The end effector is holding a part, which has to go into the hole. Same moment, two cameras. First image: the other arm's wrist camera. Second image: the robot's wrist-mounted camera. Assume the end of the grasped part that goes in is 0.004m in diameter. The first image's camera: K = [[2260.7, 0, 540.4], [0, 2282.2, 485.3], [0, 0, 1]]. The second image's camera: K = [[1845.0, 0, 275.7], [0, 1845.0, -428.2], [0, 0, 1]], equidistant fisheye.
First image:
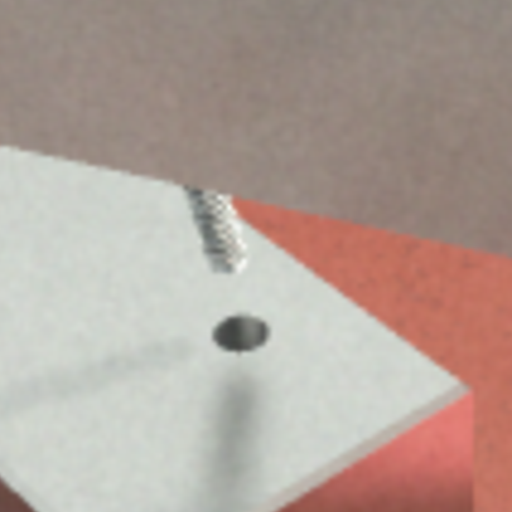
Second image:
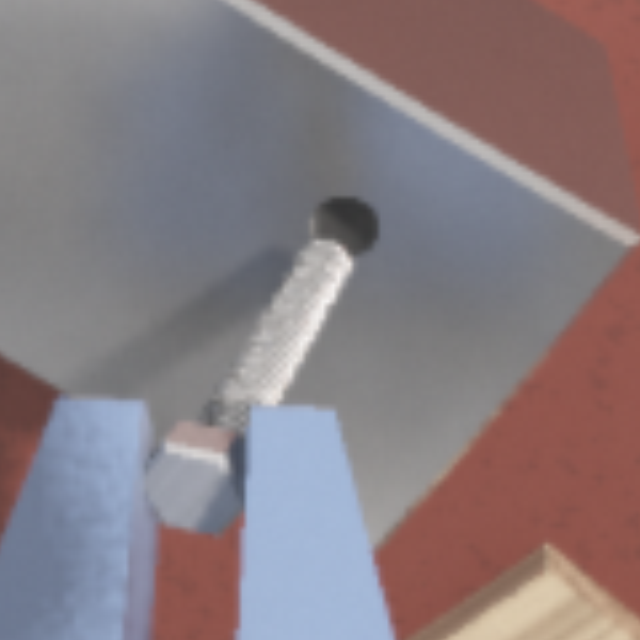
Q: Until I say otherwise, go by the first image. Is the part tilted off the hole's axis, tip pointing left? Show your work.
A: Tip at [228, 264]
10 mm back along its center line: [200, 174]
If it were straight, that would be at [219, 176]
The difference has a component of 18.8 px left
At about 11.17 px/mm, that's 18.8 / 11.17 = 1.7 mm
Its rear end leans asin(1.7 / 10) = 10° that way, so its tip points right
So: no
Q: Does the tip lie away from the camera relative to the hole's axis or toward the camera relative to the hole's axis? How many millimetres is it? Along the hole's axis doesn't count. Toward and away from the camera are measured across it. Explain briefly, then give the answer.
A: The first image: tip at [228, 264], hole at [240, 333]
The second image: tip at [326, 262], hole at [344, 227]
Let g be the gap along the axis, d the offset away from the first image's camera, and s the offset to the right in the first image
s ≈ -0.5 mm
In the first image it looks 6.5 mm out along the axis: 0.76 g + 0.64 d = 6.5
In the second image it looks 2.7 mm out along the axis: 0.46 g - 0.77 d - 0.43 s = 2.7
Solving: g = 7.5 mm, d = 1.3 mm
So: 1.3 mm away
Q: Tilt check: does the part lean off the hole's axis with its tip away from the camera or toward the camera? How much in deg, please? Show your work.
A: Tip at [228, 264]
10 mm back along its center line: [200, 174]
If it were straight, that would be at [219, 176]
The difference has a component of 5.2 px away from the camera
At about 6.67 px/mm, that's 5.2 / 6.67 = 0.8 mm
Its rear end leans asin(0.8 / 10) = 5° that way, so its tip points toward the camera
So: 5 degrees toward
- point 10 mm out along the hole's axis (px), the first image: [232, 249]
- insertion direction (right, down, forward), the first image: [-0.01, 0.72, 0.70]
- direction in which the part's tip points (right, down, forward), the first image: [0.16, 0.74, 0.65]
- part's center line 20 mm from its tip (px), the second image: [246, 400]
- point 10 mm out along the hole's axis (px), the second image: [336, 289]
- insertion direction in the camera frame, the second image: [0.09, -0.12, 0.99]
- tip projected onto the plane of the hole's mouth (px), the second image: [332, 216]
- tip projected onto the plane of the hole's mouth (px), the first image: [234, 326]
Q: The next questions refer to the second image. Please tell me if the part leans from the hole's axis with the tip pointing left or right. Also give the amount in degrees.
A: 11 degrees right
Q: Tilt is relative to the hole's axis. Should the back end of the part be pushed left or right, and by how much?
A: Right, 11°
